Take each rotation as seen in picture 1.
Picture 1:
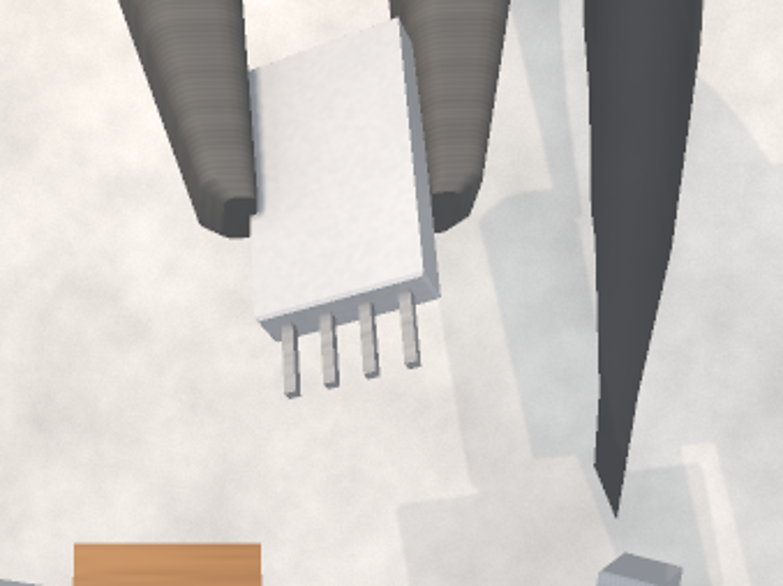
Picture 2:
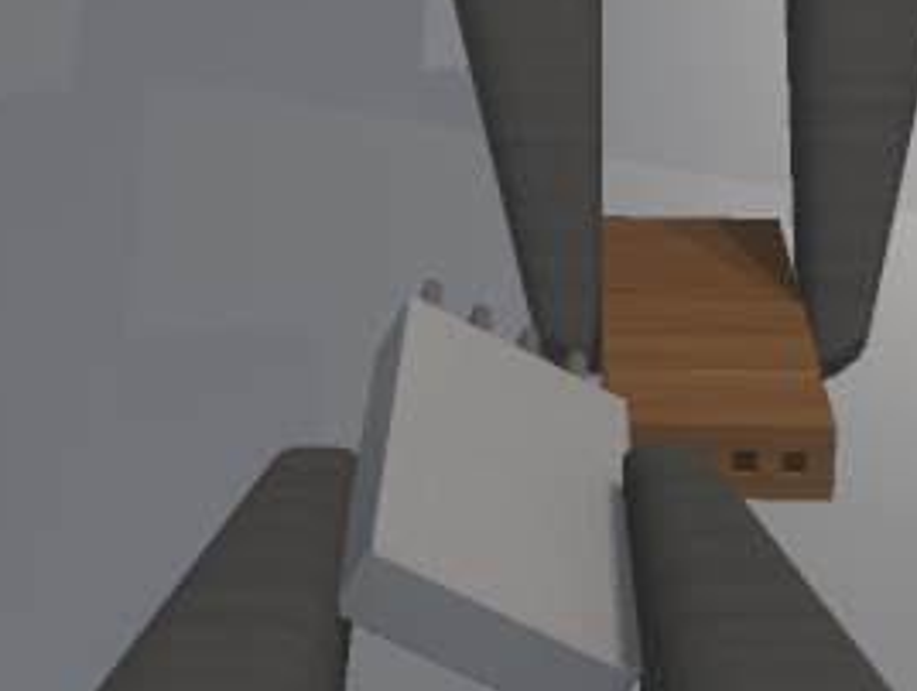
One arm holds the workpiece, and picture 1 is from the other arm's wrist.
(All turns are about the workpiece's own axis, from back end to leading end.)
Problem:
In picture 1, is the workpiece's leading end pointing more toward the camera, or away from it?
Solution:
toward

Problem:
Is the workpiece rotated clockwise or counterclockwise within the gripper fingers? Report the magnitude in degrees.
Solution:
counterclockwise, 28°

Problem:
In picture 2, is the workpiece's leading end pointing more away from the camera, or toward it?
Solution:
away
